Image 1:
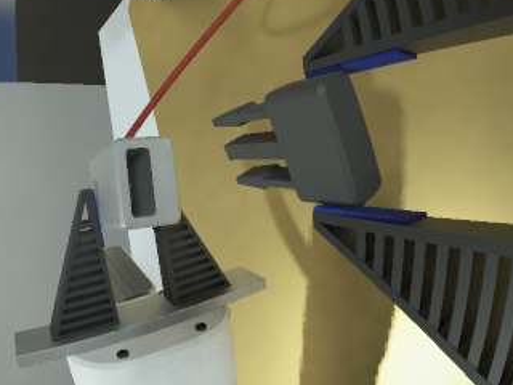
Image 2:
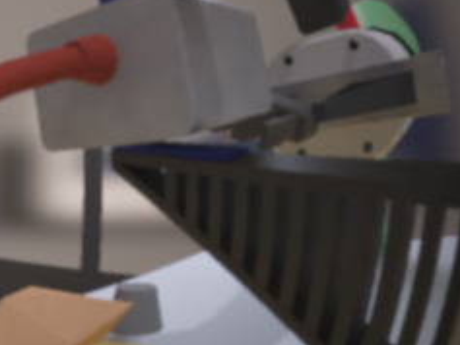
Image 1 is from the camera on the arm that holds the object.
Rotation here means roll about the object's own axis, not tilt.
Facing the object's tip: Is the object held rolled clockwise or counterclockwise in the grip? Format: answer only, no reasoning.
clockwise

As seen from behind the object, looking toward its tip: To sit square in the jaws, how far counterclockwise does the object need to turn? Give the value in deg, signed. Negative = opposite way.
-22

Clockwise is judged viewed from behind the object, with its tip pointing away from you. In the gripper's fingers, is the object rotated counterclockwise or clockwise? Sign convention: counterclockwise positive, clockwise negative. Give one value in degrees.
22
